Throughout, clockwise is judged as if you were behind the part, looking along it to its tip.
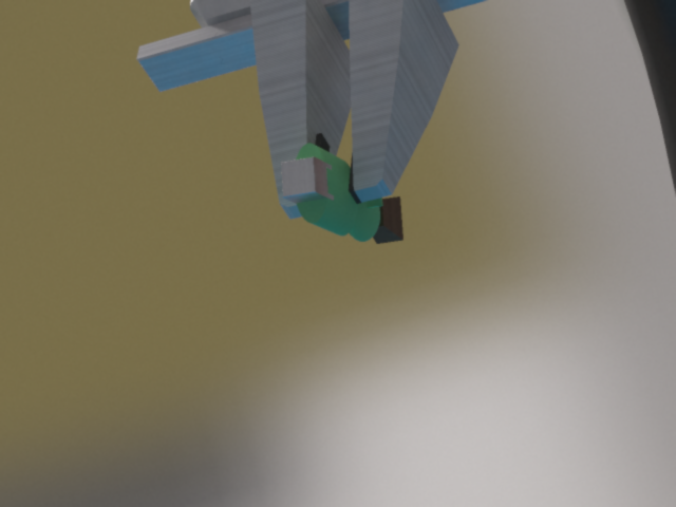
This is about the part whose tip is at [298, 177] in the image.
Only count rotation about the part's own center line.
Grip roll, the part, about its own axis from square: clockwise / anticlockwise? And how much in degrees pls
Anticlockwise, 4°
